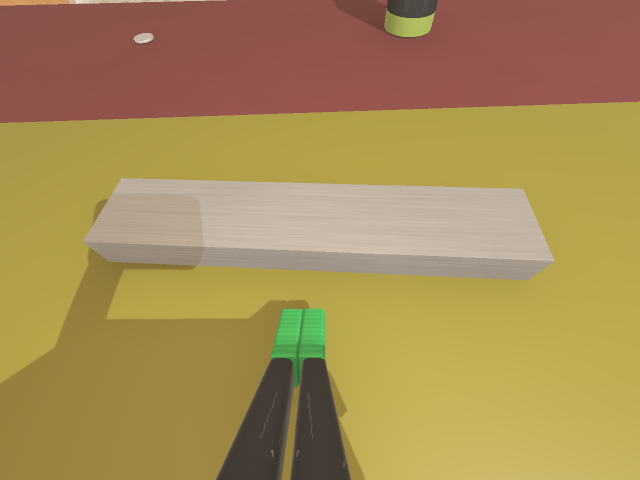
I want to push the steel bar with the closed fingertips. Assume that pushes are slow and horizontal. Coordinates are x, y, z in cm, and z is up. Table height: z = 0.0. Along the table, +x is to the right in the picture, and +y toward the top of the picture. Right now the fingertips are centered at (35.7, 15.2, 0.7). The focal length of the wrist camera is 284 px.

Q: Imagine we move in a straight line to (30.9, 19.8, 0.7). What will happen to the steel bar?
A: It slides, and turns clockwise by about 10° (seen from above).

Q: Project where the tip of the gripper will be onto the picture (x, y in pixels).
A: (211, 233)

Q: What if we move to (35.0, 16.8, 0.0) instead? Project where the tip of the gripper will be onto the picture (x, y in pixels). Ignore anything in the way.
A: (292, 293)

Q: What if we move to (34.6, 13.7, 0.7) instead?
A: (275, 361)

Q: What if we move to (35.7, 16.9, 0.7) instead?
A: (305, 284)
